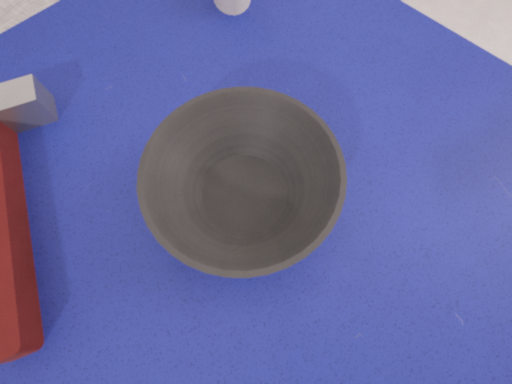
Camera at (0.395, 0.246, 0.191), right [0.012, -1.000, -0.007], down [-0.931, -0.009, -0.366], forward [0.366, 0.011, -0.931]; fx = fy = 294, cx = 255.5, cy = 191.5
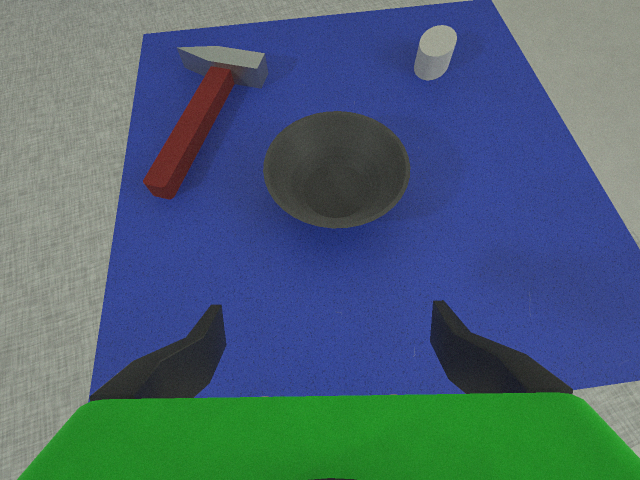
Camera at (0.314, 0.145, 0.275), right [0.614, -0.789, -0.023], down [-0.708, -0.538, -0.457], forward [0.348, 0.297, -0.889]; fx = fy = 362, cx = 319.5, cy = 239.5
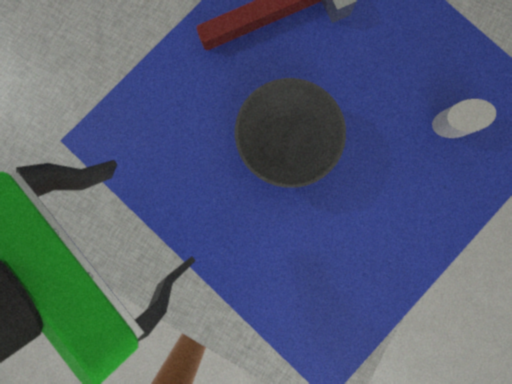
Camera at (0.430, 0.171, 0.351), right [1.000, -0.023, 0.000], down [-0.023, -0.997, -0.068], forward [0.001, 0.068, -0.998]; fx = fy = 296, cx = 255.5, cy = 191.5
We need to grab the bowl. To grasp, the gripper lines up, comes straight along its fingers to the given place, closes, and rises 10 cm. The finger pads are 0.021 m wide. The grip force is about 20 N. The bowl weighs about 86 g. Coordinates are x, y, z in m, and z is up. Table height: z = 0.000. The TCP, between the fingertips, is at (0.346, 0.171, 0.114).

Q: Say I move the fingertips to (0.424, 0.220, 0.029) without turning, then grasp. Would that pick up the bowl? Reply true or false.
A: false

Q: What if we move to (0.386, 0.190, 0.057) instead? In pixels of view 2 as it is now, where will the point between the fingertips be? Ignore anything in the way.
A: (342, 278)

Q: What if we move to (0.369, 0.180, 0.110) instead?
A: (340, 275)

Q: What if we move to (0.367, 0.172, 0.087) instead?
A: (349, 303)

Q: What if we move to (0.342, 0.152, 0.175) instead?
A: (371, 317)
